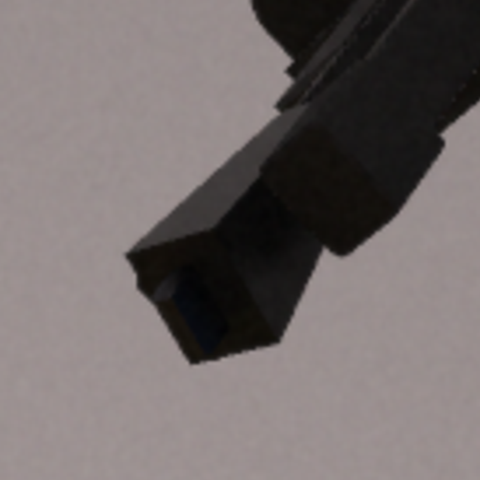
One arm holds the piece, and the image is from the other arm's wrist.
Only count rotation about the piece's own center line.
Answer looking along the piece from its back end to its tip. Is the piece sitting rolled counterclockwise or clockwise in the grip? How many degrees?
19° counterclockwise

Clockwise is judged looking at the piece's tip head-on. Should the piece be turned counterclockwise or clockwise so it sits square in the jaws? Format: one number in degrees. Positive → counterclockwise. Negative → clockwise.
19

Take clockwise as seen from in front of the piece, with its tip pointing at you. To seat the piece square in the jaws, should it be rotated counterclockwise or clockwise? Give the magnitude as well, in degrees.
19° counterclockwise
